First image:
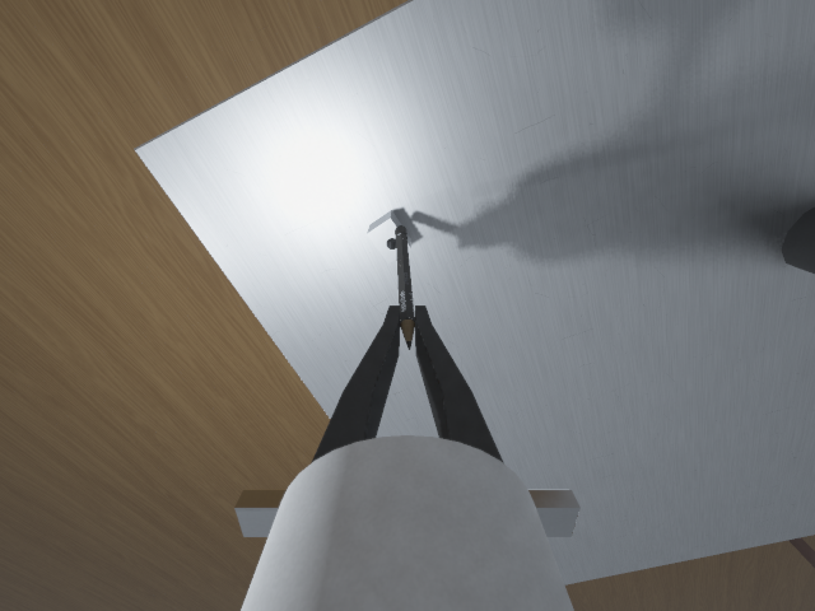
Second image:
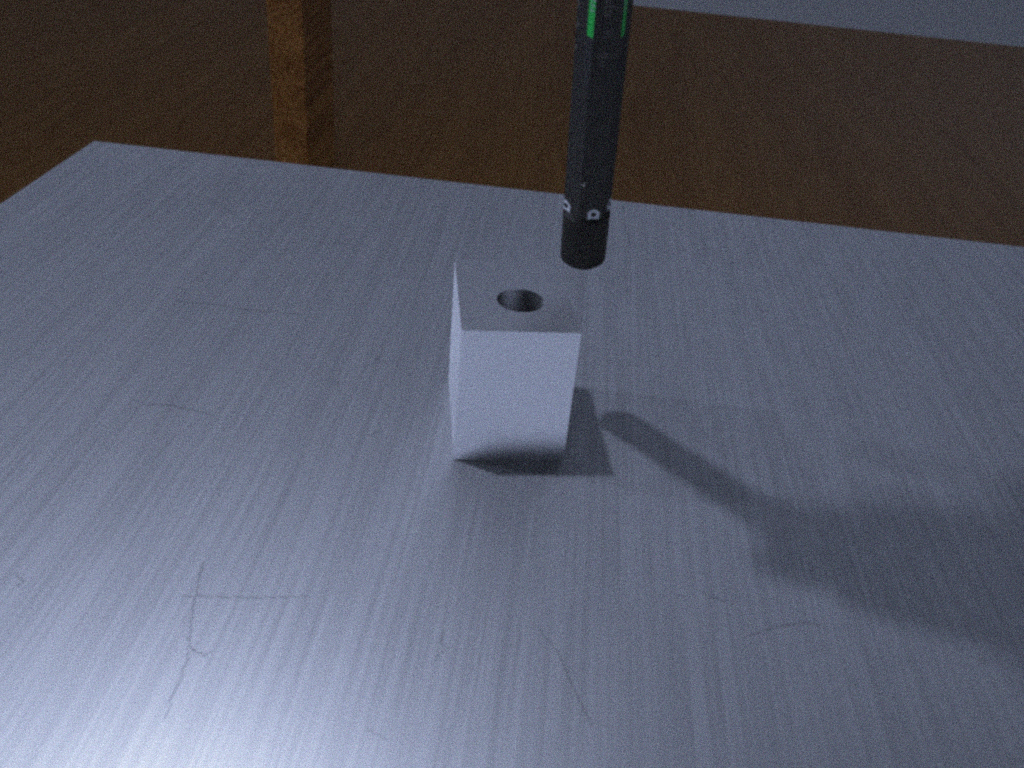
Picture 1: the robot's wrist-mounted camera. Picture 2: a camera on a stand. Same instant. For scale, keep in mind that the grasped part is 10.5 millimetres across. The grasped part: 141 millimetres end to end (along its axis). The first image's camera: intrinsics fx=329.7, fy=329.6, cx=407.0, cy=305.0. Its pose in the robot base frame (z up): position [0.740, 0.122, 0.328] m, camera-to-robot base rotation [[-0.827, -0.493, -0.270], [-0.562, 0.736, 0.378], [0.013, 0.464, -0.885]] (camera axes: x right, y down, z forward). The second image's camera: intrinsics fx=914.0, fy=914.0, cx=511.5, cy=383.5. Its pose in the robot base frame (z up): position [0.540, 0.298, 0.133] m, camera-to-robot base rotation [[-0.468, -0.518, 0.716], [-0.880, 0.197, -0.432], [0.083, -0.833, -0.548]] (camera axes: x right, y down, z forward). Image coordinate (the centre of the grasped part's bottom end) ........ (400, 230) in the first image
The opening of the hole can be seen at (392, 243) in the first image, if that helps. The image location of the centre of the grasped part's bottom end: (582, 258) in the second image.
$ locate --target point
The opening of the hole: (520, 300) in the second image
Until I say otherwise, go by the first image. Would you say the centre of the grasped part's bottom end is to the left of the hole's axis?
no
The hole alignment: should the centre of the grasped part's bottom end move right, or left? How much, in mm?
7 mm left
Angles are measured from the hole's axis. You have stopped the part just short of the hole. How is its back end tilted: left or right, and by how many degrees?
Right, 3°
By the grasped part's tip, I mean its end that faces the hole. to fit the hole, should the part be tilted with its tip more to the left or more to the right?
right
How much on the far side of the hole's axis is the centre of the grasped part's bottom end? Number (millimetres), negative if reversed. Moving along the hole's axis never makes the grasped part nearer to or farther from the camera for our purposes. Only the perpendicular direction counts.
-15
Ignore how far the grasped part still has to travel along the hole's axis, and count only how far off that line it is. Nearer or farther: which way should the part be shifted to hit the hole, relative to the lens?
Farther
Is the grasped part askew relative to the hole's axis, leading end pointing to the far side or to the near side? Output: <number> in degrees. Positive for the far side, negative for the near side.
-12
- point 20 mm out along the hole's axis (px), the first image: (391, 250)
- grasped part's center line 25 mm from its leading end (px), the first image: (401, 244)
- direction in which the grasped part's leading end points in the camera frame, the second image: [-0.02, 0.71, 0.70]
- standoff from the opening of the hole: 7 mm
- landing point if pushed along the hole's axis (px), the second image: (578, 287)
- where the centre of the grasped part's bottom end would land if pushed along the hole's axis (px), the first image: (400, 228)
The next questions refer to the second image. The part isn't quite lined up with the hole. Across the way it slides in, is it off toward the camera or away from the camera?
away
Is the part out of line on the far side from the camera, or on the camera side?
On the far side from the camera, 10 mm.
